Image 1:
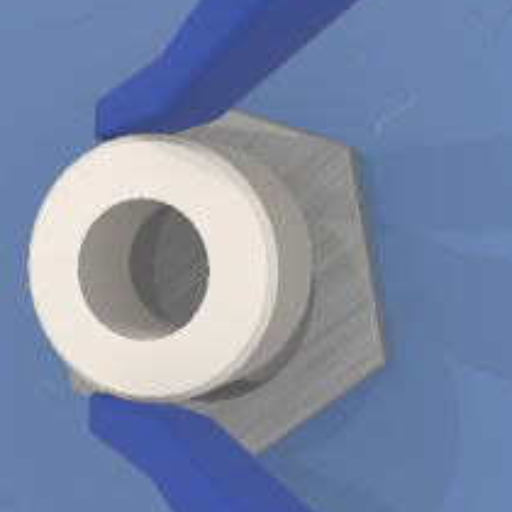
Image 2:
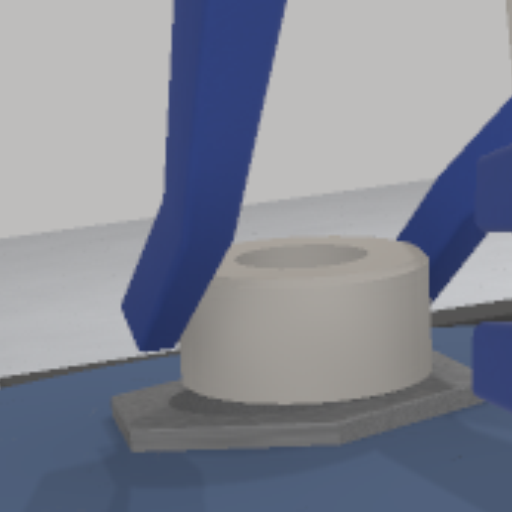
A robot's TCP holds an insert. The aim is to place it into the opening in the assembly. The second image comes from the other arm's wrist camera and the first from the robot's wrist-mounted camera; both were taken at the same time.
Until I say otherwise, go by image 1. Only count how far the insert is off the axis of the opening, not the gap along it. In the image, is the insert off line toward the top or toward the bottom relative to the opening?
Toward the top

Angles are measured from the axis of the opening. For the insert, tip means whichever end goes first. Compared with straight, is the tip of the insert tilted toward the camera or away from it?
The tip is tilted 5° away from the camera.

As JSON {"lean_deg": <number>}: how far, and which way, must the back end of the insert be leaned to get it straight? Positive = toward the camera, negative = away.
{"lean_deg": -5}
